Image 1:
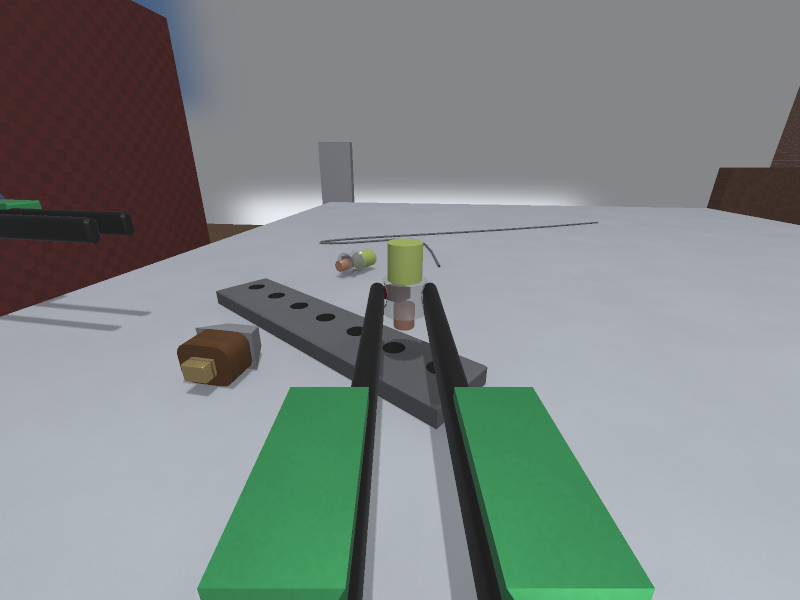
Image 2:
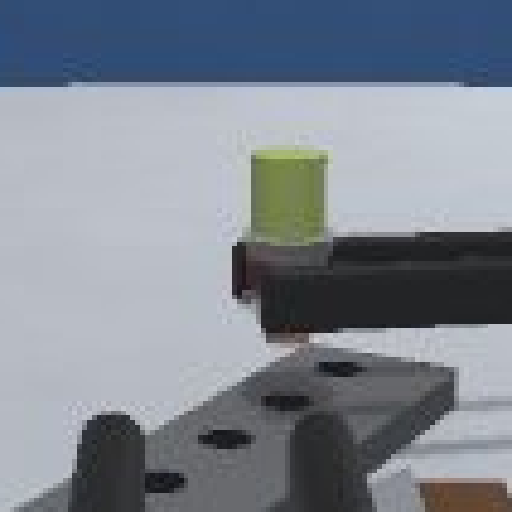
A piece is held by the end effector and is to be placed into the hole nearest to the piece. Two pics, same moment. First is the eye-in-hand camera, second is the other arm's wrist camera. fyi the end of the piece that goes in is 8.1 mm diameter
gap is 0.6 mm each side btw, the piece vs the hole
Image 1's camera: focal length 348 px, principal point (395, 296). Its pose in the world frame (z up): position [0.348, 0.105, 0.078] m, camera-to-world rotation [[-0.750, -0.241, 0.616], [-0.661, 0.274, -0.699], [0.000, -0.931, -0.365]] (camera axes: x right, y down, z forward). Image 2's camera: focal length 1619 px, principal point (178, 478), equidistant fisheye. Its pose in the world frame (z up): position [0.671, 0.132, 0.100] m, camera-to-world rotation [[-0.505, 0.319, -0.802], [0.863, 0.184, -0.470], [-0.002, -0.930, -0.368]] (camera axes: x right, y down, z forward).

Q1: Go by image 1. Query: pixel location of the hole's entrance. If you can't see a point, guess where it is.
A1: (393, 347)

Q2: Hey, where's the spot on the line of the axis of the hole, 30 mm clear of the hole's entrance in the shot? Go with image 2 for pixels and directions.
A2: (289, 234)

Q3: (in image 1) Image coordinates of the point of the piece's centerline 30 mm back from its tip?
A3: (405, 250)

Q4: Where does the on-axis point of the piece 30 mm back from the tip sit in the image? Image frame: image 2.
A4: (289, 171)

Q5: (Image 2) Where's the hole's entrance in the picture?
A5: (286, 401)

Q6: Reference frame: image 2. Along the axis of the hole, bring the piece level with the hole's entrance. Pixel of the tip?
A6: (286, 394)

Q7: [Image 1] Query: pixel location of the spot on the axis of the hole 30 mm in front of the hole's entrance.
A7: (393, 276)

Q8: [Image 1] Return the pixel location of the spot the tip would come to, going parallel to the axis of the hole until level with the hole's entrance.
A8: (403, 348)

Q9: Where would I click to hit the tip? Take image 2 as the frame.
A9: (287, 339)

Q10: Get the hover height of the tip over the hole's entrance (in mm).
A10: 10 mm

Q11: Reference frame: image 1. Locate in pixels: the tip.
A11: (404, 326)

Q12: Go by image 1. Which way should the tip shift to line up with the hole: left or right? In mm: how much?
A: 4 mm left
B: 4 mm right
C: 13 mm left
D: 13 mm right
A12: A
